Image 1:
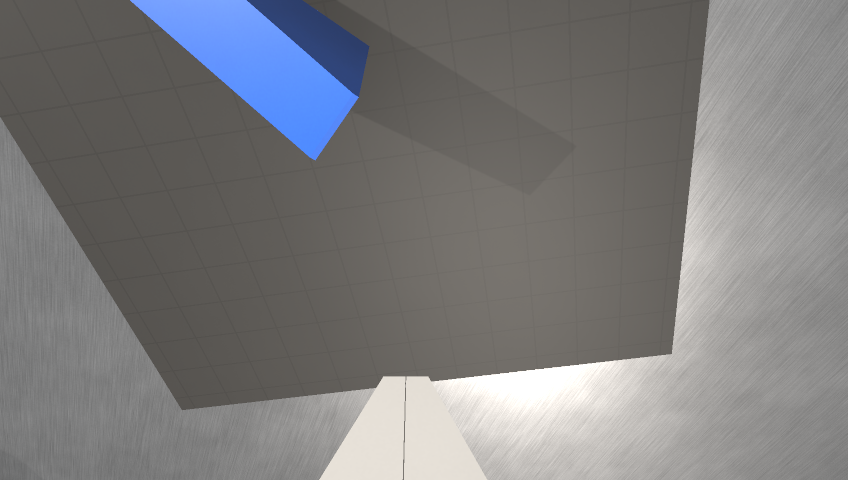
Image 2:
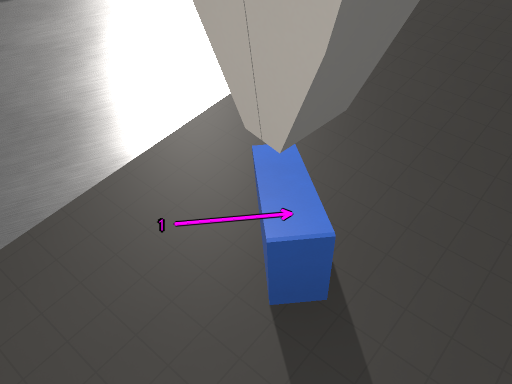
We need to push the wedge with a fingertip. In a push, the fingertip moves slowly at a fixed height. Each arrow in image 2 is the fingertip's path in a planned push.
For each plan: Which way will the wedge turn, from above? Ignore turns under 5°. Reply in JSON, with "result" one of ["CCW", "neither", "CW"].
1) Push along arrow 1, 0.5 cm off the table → {"result": "CW"}
